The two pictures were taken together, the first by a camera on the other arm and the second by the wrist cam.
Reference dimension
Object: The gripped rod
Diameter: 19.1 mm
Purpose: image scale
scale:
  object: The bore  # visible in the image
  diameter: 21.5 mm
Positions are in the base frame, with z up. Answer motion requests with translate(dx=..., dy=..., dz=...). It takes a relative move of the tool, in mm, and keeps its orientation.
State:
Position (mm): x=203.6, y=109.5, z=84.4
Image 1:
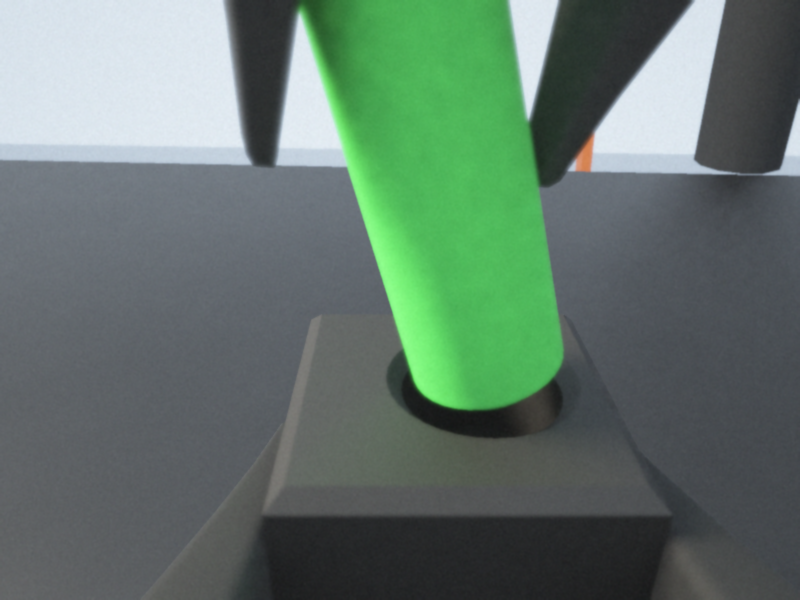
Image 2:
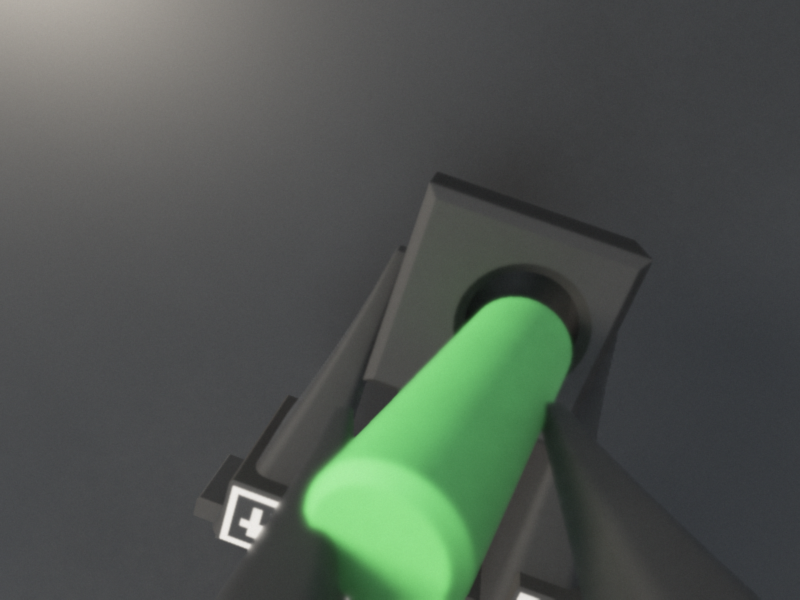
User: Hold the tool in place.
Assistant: translate(dx=0.0, dy=0.0, dz=0.0)
